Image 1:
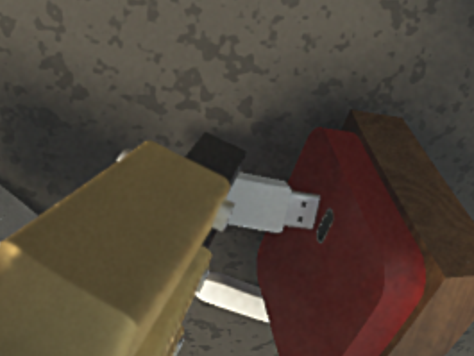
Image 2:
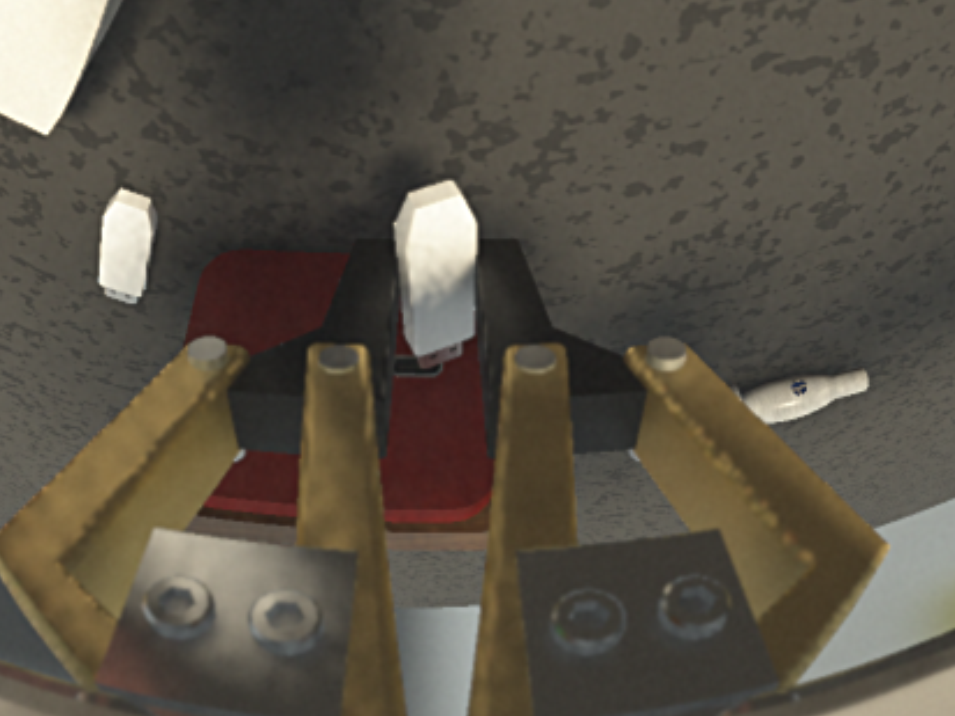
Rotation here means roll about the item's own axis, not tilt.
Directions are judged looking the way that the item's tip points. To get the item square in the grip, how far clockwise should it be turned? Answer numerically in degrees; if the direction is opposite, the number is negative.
23.9

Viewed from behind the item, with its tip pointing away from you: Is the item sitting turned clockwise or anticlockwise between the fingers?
Anticlockwise

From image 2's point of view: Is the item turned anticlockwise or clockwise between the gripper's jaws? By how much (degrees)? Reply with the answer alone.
Anticlockwise, 23.9°
